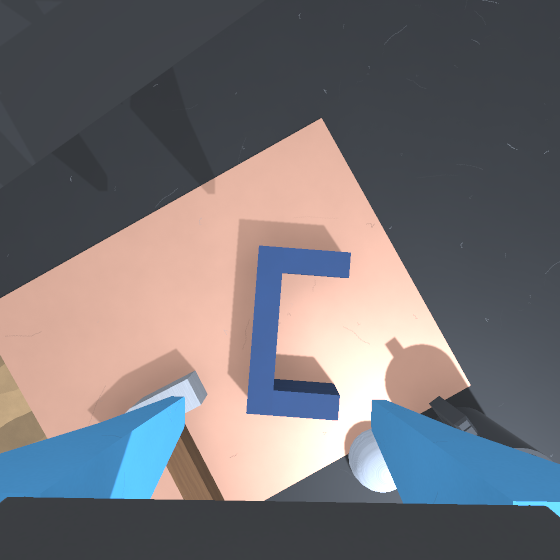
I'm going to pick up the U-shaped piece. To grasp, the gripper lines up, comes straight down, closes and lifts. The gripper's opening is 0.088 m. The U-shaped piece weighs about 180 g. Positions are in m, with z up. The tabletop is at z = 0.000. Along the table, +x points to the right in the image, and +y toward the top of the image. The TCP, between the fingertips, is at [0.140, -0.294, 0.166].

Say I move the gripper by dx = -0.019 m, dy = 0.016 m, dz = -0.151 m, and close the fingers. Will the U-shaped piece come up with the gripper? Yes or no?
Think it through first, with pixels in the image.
Open fingertips: [213, 328] and [306, 329]
Their height above the table: 0.015 m
Way in: clear.
The fingers overlap it by 0.017 m from their tips.
Width at the pads: 0.022 m
Once gripped, the pads press on it head-on.
Weight: about 180 g
Center of mass: [285, 329], 0.018 m horizontally from the middle of where it's gripped
The pads can hold that.
Answer: Yes

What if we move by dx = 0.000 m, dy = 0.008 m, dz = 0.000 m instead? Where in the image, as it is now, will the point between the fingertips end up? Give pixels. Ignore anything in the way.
[278, 395]

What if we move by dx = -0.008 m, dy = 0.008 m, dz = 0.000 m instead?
[260, 394]

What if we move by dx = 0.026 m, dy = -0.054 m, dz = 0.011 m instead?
[338, 547]

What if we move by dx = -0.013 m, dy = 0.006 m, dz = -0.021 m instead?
[254, 385]

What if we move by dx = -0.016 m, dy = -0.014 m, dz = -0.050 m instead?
[253, 401]

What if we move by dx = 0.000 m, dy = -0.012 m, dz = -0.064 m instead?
[278, 390]

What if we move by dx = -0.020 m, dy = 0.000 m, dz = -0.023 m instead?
[241, 394]

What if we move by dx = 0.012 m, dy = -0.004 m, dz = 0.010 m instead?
[305, 430]
